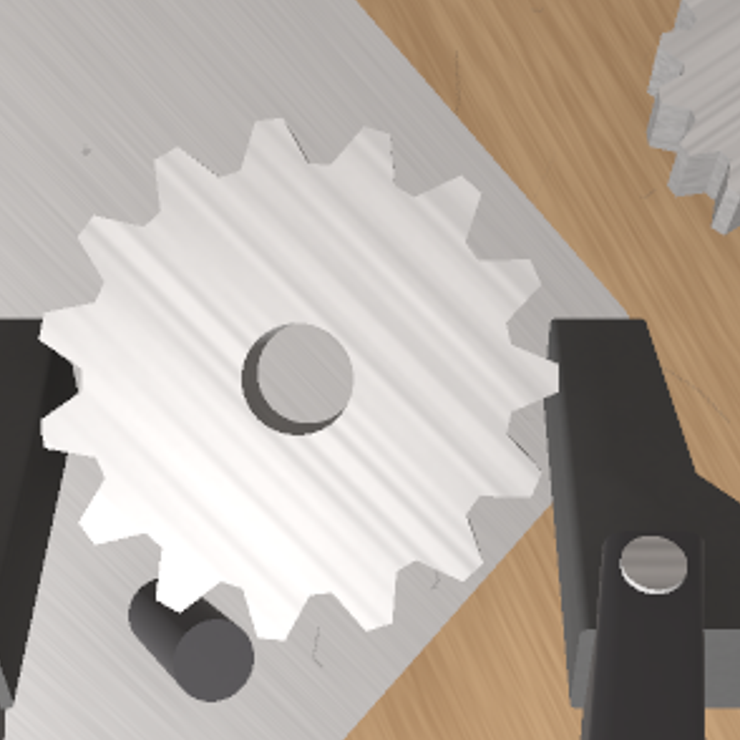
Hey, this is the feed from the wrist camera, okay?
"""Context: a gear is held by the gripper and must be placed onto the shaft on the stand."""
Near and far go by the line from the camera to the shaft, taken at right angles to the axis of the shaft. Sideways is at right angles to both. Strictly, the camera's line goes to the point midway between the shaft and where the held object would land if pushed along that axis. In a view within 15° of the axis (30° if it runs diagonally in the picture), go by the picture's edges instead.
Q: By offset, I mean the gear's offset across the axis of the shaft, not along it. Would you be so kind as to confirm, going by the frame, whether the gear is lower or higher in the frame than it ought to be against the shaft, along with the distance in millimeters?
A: Higher, 26.8 mm
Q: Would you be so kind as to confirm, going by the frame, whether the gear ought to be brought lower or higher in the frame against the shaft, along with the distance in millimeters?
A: Lower, 26.8 mm
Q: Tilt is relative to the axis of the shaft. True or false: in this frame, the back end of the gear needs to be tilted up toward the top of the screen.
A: True
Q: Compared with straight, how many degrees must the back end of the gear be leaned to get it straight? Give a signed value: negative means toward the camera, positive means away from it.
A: +18.1°
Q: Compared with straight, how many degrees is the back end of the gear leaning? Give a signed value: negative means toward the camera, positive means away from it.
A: -18.1°
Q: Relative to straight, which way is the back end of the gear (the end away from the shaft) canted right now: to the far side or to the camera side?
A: Camera side
